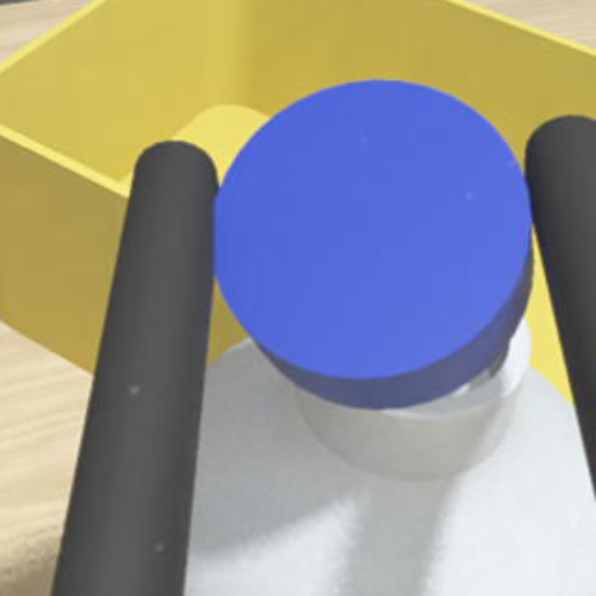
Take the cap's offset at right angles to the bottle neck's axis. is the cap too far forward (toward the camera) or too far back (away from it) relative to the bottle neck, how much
too far forward, 7 mm

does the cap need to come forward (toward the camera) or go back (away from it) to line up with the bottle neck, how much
back, 7 mm

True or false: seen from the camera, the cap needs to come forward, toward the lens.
False

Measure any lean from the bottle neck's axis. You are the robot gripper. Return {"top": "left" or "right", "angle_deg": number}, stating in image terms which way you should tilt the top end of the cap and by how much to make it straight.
{"top": "right", "angle_deg": 11}

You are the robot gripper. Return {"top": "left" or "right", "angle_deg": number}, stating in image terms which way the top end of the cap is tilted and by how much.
{"top": "left", "angle_deg": 11}

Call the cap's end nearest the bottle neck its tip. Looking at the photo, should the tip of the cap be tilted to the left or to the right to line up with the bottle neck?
To the left.

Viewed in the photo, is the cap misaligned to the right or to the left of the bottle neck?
Left

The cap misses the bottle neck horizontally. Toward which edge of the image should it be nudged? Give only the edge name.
right

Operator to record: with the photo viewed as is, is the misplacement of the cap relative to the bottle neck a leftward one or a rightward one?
Leftward

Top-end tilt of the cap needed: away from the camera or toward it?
The top end needs tilting 26° away from the camera.
